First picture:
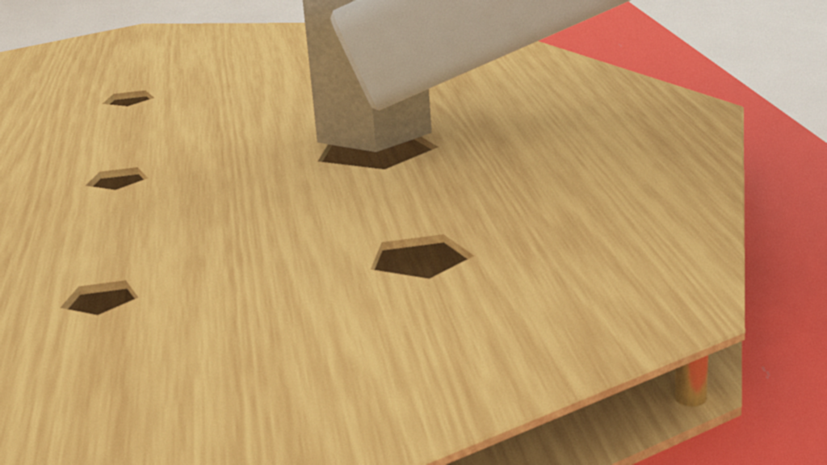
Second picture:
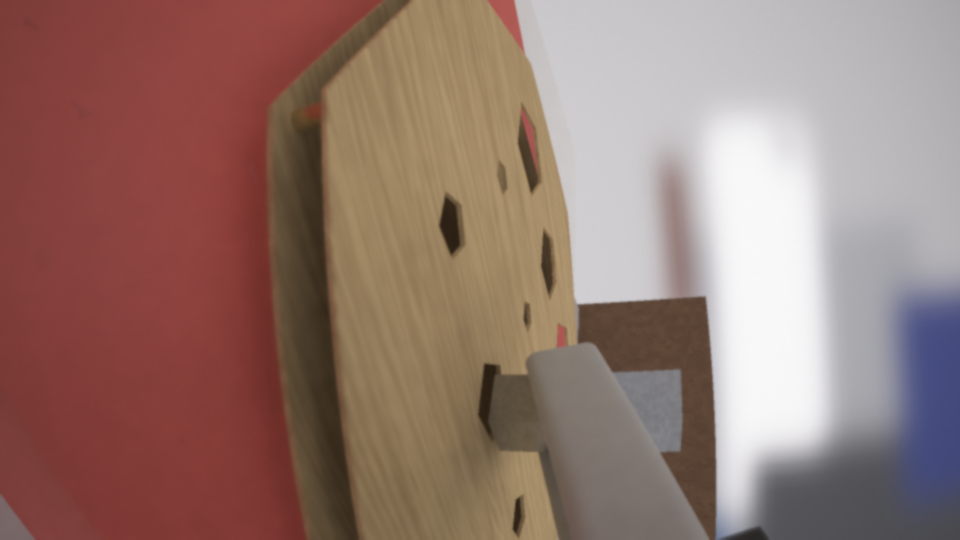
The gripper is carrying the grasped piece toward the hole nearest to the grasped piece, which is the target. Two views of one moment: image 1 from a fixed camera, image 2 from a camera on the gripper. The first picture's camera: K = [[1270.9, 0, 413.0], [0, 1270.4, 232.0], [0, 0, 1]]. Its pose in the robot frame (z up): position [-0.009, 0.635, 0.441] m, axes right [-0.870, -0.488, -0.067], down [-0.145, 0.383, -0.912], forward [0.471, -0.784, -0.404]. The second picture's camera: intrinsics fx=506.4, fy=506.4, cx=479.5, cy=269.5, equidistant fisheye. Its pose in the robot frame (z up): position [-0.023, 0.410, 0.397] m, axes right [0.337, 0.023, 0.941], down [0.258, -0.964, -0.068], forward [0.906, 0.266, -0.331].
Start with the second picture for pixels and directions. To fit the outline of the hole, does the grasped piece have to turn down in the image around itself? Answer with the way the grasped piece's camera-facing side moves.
yes

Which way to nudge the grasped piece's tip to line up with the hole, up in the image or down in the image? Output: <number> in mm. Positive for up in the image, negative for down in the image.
+3.5

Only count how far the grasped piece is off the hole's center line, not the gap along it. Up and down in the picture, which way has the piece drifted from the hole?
Down

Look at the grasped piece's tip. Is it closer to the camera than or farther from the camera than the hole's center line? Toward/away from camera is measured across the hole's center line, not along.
farther

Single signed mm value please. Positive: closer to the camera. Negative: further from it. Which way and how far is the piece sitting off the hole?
-2.3
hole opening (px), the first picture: [375, 147]
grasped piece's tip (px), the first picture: [373, 131]
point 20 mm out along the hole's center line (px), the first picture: [368, 59]
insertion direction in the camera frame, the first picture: [0.07, 0.91, 0.40]
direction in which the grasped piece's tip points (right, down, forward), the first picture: [0.07, 0.91, 0.40]
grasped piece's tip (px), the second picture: [501, 410]
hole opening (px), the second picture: [492, 399]
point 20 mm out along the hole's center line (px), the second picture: [553, 399]
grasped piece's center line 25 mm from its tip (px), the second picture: [578, 410]
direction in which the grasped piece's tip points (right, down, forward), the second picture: [-0.94, 0.07, 0.33]
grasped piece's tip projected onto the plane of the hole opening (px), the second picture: [494, 410]
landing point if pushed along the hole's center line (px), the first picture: [374, 141]
